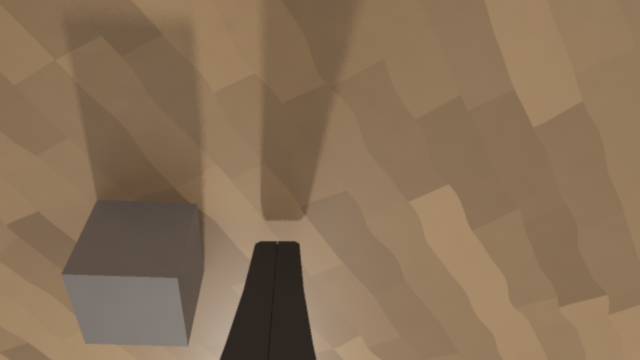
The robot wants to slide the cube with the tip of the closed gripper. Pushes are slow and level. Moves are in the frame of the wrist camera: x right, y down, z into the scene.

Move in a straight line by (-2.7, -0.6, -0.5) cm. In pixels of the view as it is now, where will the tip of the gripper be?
(165, 225)

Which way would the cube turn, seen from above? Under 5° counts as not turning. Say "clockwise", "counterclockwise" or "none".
counterclockwise
